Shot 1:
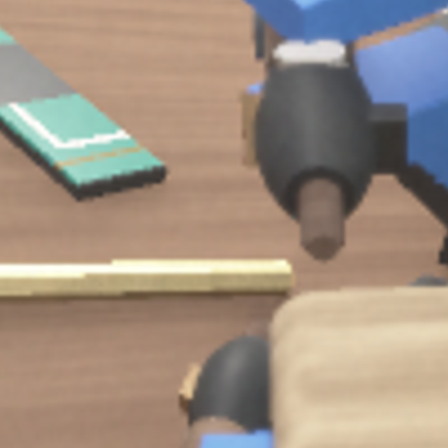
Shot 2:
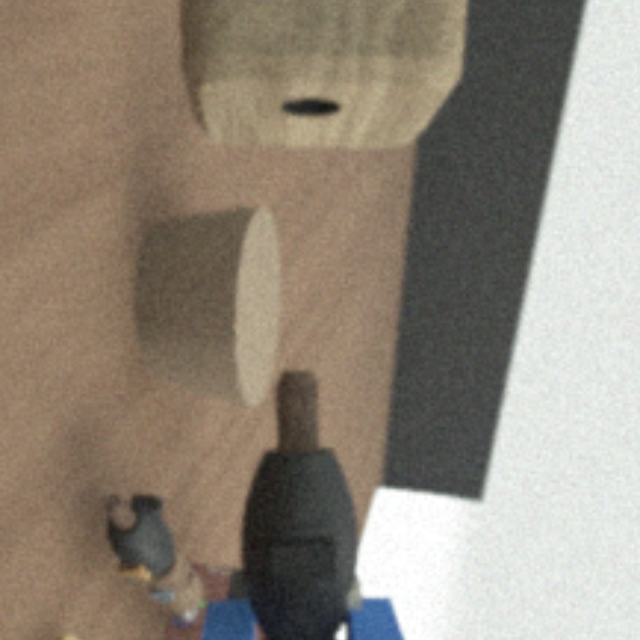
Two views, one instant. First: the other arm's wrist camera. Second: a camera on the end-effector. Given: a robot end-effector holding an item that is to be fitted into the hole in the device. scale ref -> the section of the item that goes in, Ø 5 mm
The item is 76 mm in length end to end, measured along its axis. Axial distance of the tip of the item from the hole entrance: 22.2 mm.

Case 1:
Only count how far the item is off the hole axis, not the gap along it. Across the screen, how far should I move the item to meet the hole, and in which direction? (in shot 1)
9.8 mm to the right
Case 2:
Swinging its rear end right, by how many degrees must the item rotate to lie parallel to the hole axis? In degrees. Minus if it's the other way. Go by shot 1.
0
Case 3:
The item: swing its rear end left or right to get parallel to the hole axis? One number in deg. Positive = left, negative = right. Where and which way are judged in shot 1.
0
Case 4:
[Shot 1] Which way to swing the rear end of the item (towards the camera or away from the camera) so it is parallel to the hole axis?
Away
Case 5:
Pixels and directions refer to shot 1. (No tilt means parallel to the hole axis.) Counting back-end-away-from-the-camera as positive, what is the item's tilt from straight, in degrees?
-2 degrees
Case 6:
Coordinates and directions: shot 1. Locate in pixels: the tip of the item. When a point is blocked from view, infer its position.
[323, 248]
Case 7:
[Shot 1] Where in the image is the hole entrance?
[432, 382]
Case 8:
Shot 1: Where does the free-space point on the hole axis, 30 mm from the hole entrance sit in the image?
[408, 199]
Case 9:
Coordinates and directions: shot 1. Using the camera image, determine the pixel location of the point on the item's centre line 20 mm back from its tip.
[316, 139]
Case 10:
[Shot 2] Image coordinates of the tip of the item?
[297, 370]
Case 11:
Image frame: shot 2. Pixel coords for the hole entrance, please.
[310, 108]
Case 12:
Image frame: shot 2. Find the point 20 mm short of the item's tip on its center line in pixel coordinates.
[299, 544]
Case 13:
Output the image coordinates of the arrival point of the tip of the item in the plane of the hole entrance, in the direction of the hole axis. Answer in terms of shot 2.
[300, 137]
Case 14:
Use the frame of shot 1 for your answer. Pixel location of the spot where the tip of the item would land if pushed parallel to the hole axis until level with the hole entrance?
[331, 389]
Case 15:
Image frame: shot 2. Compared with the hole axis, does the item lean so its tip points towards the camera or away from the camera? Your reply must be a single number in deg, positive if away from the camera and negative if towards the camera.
-1
